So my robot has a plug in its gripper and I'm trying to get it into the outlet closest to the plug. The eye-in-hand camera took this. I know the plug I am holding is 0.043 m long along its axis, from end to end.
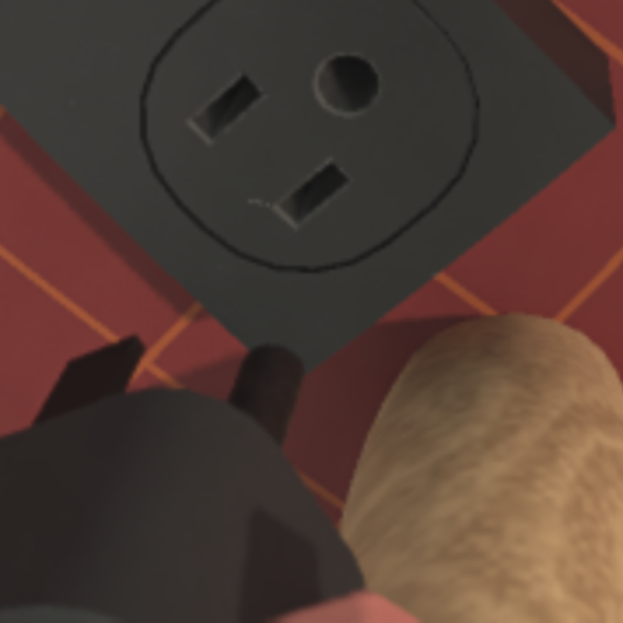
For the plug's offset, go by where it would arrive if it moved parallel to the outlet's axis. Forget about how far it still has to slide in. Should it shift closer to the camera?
Yes
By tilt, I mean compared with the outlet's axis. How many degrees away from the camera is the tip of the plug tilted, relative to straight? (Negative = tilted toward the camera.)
-2°
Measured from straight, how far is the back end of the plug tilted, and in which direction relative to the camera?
2°, away from the camera
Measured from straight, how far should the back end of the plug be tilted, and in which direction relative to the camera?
2°, toward the camera
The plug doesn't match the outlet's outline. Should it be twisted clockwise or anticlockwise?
anticlockwise
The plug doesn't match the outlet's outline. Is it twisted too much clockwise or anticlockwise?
clockwise
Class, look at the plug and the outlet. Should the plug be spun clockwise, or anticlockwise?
anticlockwise
